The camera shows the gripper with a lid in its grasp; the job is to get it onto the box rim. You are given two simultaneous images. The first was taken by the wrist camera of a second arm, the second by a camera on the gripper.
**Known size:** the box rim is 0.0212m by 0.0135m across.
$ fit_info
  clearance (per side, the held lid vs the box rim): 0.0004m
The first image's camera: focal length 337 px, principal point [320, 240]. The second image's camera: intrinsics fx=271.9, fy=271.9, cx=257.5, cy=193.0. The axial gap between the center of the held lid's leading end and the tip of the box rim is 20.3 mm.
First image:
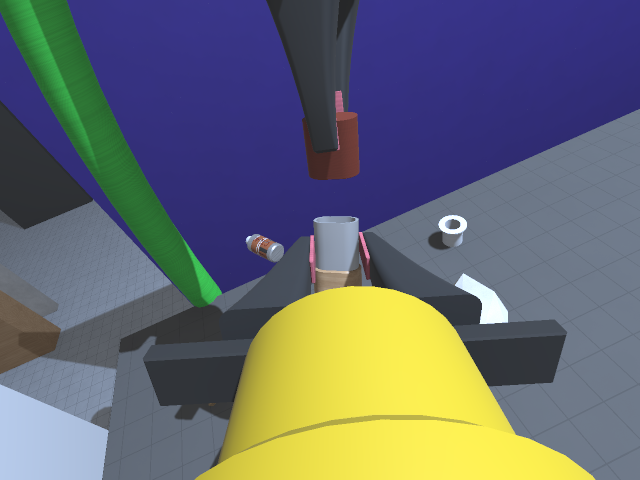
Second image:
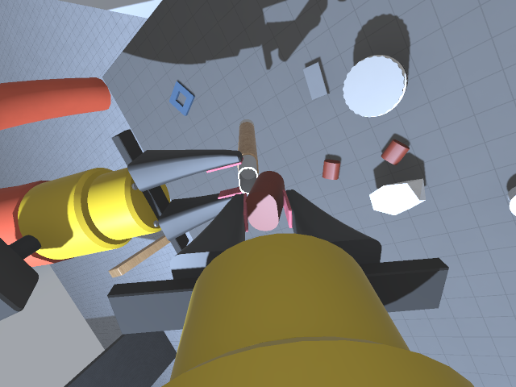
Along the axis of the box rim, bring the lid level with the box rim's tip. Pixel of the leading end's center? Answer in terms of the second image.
[268, 175]
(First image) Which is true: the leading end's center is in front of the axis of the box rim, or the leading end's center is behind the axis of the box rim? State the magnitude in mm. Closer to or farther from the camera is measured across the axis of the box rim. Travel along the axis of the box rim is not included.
behind, 15 mm
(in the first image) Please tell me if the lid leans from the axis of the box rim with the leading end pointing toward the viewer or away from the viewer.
away
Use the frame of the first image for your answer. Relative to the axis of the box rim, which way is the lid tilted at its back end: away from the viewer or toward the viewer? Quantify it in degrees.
toward, 15 deg
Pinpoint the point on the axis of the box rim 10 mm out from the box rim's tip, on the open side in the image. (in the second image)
[248, 187]
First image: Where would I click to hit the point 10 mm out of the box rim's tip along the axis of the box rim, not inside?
[335, 198]
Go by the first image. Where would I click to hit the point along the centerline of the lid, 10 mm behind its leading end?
[332, 153]
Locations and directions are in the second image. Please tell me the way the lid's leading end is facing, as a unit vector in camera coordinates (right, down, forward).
[0.23, -0.49, 0.84]
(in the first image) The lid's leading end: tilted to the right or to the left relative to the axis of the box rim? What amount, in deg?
right, 3 deg
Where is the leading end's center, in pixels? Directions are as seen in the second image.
[271, 189]
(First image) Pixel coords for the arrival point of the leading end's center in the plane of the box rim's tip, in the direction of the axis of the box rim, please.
[335, 213]
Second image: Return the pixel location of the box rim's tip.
[248, 180]
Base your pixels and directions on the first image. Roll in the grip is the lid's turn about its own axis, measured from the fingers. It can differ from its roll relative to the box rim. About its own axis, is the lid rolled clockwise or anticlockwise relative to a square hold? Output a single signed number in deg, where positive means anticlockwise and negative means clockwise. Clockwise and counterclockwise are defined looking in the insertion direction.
4
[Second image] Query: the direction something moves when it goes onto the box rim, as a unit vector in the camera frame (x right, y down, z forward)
[-0.04, -0.48, 0.88]
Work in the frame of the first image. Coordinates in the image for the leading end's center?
[334, 172]
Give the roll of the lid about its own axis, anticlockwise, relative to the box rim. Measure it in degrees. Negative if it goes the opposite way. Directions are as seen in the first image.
4
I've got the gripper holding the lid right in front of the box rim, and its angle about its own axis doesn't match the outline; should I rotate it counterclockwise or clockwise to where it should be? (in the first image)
Rotate it 4° clockwise.
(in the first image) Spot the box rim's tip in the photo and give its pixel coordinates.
[335, 219]
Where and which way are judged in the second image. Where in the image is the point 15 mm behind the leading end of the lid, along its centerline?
[266, 201]
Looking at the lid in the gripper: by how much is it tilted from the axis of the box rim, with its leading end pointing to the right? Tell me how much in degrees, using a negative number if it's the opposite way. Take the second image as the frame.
16
